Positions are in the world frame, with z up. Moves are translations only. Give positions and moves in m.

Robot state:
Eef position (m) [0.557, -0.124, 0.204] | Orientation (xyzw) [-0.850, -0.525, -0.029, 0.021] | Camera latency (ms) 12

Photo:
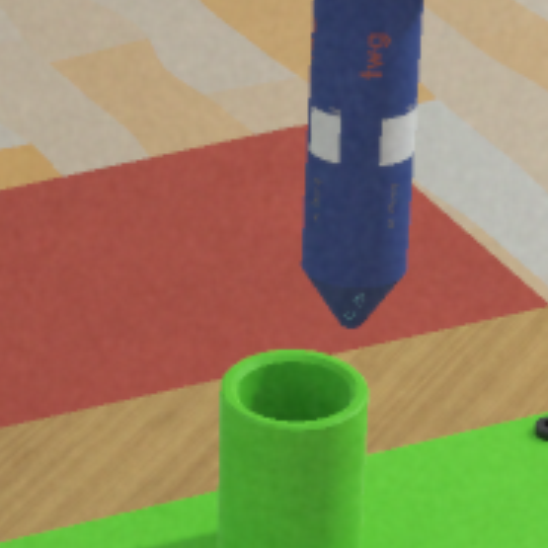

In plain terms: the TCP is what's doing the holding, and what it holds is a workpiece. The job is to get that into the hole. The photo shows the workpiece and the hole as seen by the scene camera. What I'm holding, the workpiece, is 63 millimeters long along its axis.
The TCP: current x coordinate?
0.557 m

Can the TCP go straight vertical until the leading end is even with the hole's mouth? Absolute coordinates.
[0.557, -0.124, 0.188]

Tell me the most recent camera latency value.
12 ms
